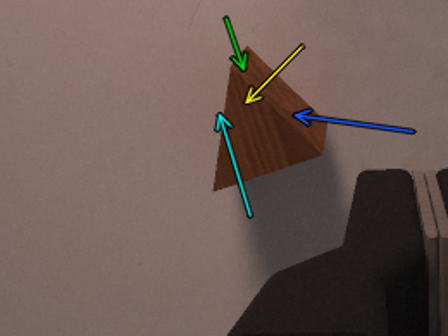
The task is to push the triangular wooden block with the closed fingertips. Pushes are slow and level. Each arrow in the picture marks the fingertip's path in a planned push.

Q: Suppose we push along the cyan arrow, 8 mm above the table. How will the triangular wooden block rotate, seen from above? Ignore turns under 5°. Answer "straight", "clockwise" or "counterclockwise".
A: clockwise
